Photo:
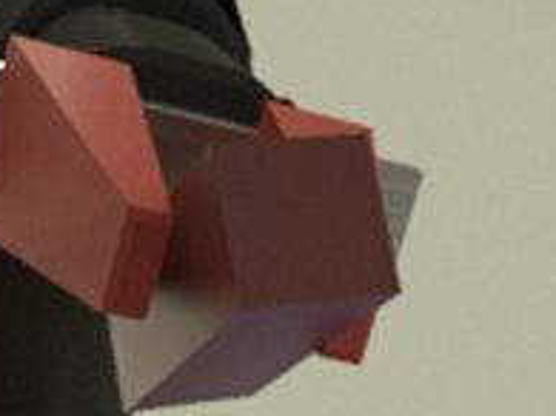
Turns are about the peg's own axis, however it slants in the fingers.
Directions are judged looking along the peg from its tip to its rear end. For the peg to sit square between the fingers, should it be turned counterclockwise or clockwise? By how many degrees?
Clockwise, 18°

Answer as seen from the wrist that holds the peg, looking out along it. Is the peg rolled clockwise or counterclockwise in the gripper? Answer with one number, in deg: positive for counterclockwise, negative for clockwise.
-18

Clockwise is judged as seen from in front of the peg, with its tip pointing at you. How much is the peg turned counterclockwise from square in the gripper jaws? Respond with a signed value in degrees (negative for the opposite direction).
18
